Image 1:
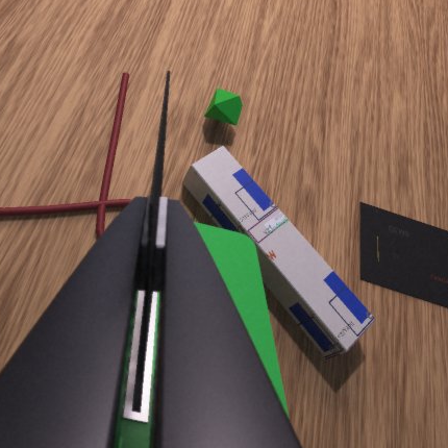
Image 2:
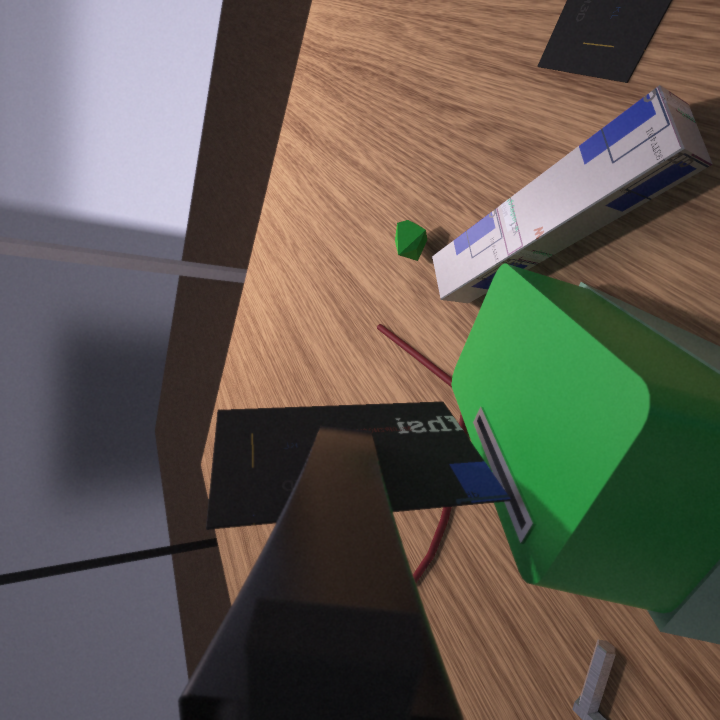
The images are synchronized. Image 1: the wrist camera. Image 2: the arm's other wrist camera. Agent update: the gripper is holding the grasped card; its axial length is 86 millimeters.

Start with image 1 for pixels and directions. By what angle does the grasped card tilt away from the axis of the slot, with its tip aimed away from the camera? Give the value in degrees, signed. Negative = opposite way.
15
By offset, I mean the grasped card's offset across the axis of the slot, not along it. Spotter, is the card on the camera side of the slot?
No
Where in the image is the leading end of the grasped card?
(150, 306)
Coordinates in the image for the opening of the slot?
(143, 337)
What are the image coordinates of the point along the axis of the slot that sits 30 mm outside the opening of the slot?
(164, 277)
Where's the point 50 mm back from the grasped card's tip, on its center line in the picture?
(155, 218)
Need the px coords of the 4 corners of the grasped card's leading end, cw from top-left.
(155, 250), (157, 250), (143, 377), (141, 377)
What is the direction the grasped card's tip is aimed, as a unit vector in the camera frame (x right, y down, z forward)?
[-0.06, 0.77, 0.63]
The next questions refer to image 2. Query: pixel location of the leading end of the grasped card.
(472, 444)
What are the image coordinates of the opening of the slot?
(497, 463)
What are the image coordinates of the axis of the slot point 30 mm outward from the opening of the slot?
(412, 441)
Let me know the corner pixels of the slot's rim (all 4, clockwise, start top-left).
(479, 414), (526, 523), (521, 530), (476, 420)
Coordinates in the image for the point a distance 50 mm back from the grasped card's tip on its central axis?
(329, 452)
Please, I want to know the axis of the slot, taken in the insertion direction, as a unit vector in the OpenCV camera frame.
[0.96, 0.26, 0.12]
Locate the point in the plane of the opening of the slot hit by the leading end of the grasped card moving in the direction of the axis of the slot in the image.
(491, 448)
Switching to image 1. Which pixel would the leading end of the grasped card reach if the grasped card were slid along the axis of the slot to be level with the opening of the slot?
(145, 320)
